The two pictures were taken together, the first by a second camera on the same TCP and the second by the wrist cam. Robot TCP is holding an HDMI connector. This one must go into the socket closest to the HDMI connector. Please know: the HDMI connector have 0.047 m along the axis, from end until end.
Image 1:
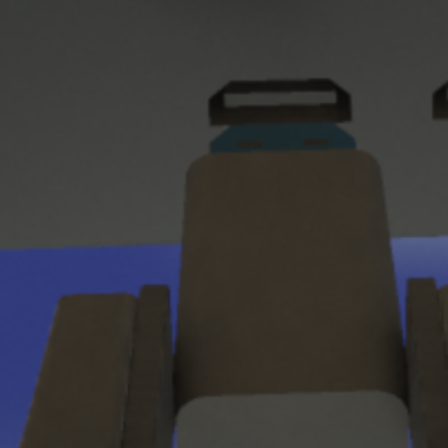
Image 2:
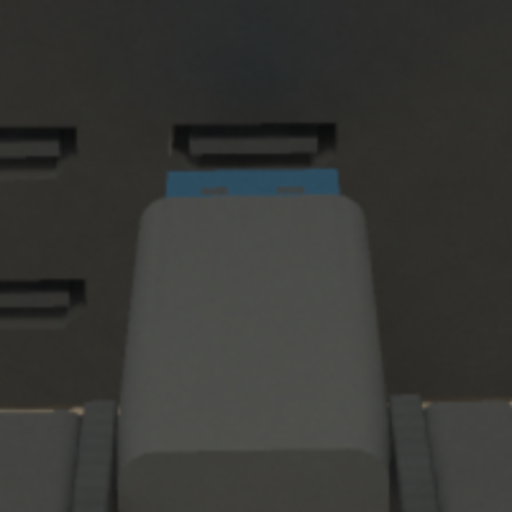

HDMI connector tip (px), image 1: (282, 143)
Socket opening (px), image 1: (280, 102)
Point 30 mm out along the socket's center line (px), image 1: (284, 256)
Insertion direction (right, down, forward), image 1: [-0.04, -0.47, 0.88]
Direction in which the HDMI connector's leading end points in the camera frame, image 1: [-0.04, -0.48, 0.88]
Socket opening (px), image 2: (253, 150)
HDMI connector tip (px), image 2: (252, 193)
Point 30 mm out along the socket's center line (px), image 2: (255, 313)
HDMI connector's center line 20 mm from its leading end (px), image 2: (253, 306)
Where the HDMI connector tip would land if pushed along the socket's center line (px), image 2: (252, 150)
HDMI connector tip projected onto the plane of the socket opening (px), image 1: (281, 102)
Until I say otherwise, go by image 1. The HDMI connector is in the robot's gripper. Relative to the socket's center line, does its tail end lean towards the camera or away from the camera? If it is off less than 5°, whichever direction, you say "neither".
neither
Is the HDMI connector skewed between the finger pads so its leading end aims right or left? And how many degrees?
0°
